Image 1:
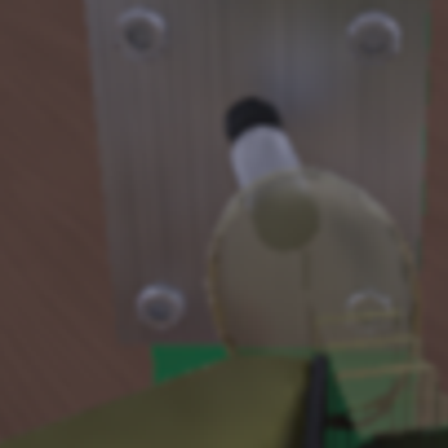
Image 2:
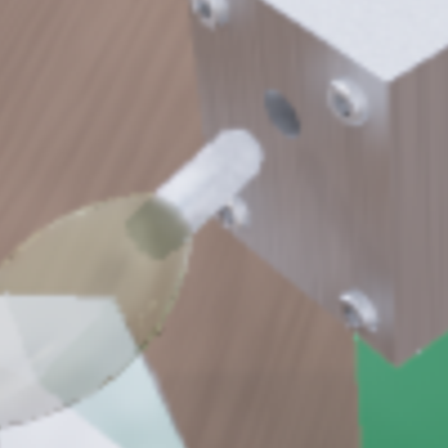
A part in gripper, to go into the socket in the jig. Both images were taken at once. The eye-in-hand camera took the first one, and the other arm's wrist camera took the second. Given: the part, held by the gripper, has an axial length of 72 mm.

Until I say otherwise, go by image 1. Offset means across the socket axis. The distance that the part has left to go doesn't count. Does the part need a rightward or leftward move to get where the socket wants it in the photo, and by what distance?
Leftward, 1.3 mm
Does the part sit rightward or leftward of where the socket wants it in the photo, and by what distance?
Rightward, 1.3 mm
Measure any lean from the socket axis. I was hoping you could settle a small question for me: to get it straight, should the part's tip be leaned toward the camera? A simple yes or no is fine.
Yes
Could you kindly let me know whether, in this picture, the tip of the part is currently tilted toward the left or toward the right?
The tip is tilted toward the left.
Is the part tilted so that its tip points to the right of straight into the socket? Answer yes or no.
no
